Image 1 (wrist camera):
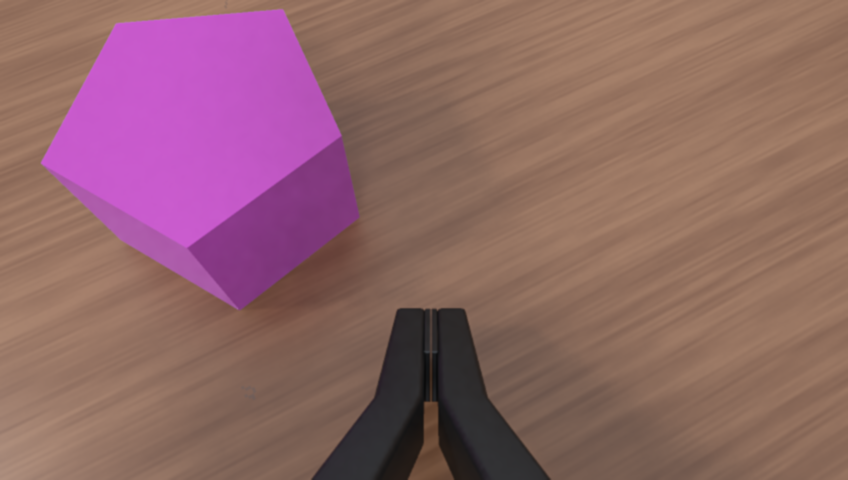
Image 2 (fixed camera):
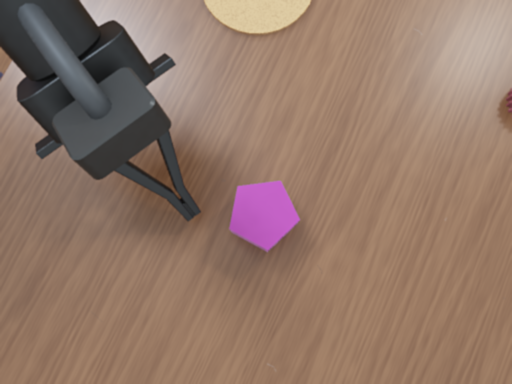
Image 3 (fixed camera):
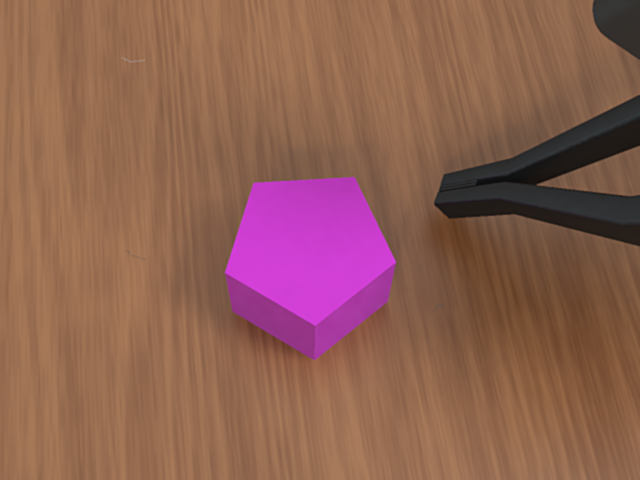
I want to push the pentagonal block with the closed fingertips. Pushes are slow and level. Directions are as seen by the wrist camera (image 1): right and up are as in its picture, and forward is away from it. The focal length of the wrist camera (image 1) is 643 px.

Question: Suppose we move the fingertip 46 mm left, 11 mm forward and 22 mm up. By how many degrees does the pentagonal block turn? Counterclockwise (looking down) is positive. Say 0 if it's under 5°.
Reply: -30

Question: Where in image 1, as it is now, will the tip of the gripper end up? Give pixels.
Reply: [211, 218]

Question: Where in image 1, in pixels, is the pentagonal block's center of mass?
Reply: [220, 157]
